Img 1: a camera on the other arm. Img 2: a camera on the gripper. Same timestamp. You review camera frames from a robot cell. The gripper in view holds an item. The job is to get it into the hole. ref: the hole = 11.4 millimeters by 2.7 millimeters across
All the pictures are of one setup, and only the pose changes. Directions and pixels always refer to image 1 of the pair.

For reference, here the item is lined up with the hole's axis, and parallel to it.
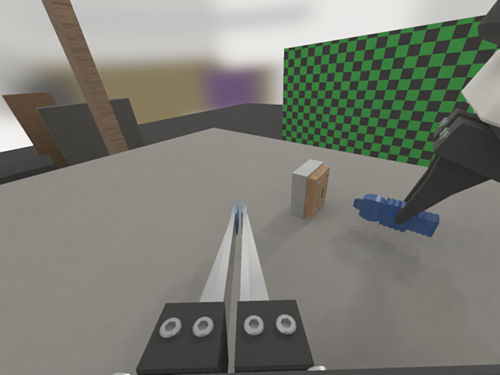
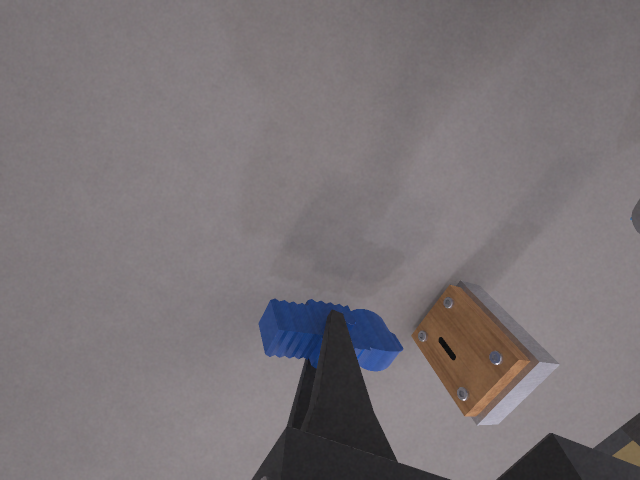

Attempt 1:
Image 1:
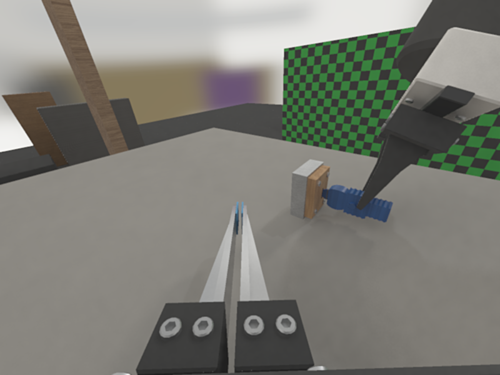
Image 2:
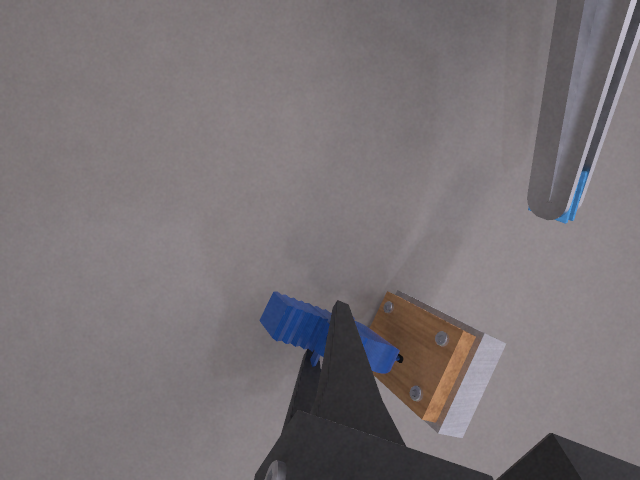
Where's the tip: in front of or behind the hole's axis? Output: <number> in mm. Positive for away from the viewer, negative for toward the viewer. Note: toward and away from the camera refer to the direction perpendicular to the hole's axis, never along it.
0.0
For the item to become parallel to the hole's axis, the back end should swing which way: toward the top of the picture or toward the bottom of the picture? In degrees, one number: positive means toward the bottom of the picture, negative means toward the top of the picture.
0.0

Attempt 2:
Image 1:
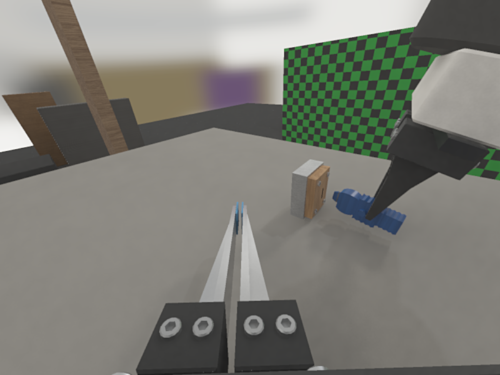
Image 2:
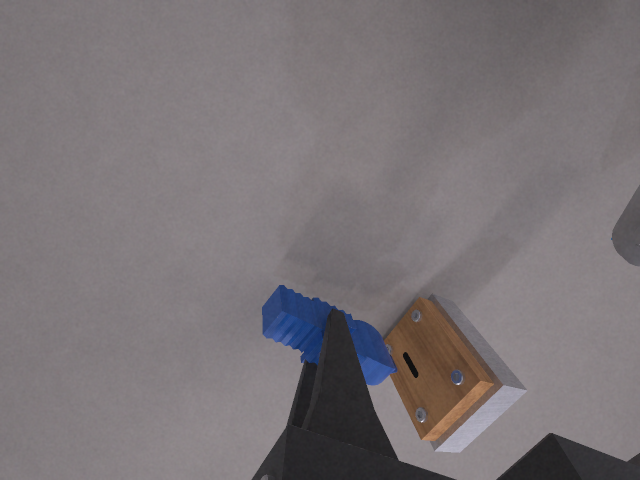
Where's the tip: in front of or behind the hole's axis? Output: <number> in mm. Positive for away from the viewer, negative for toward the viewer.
-0.7
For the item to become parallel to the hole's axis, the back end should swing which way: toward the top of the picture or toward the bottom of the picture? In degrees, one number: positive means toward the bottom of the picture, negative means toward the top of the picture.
-8.5

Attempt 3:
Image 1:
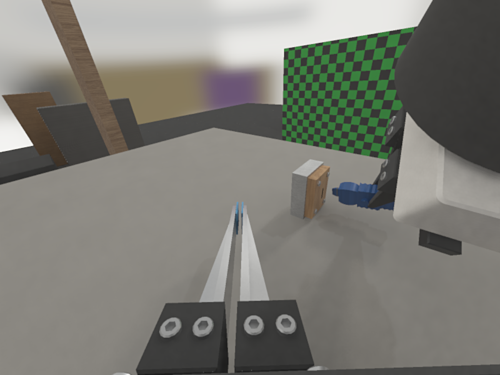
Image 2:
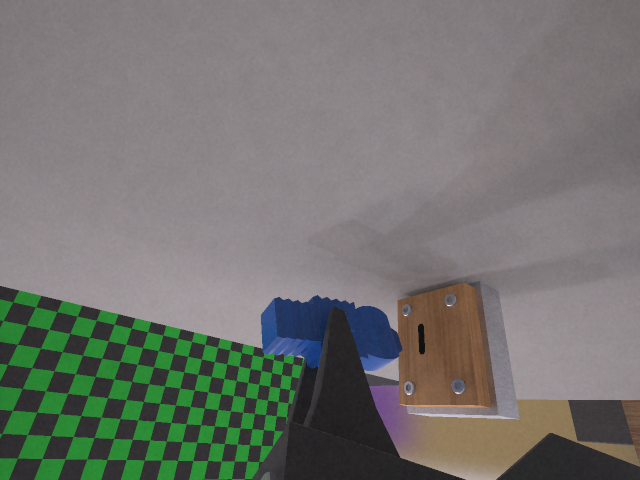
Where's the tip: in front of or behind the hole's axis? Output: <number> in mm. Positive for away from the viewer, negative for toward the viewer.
3.5
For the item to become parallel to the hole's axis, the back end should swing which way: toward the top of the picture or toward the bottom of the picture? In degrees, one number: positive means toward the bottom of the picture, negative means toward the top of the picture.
7.9

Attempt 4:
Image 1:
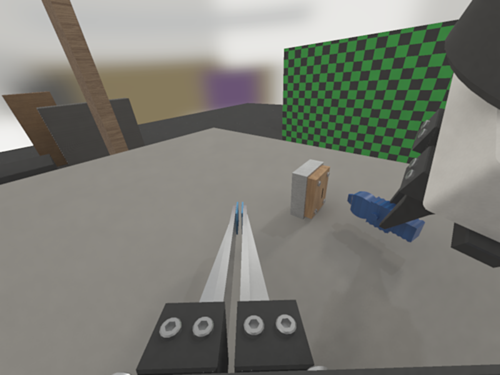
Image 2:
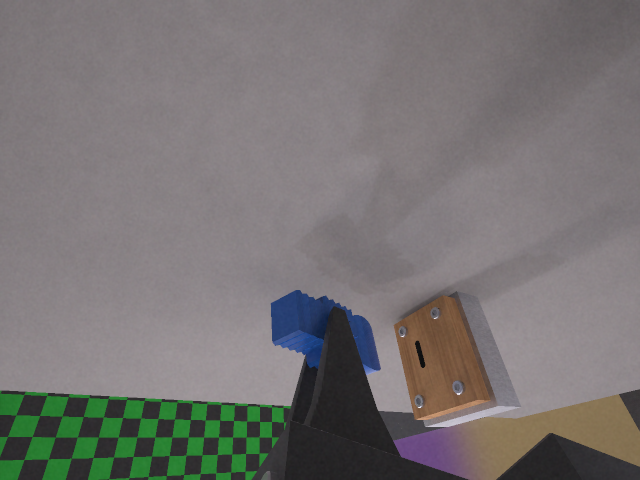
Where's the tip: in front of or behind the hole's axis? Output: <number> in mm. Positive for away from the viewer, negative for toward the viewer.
2.1
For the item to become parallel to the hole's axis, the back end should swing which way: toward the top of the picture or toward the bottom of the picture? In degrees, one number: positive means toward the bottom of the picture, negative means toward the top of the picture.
-10.8
